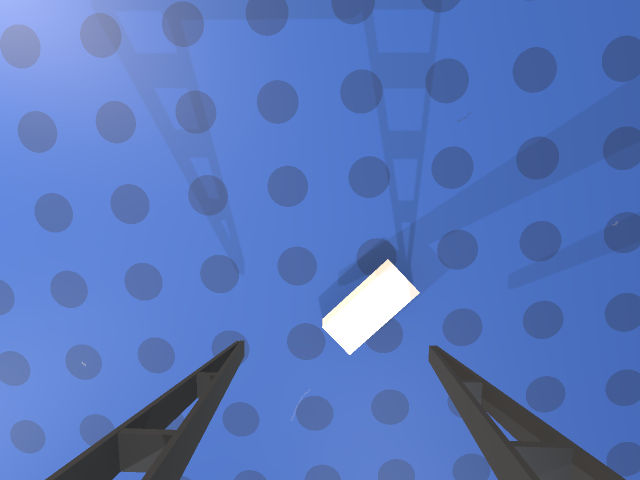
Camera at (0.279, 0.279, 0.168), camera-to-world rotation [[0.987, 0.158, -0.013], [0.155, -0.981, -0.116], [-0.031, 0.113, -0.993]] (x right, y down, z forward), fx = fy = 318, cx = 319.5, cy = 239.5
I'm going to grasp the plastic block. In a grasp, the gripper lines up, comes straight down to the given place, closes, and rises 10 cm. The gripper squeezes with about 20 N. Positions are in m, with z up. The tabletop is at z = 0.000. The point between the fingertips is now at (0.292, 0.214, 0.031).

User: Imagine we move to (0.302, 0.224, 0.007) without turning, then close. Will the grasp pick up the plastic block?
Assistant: Yes
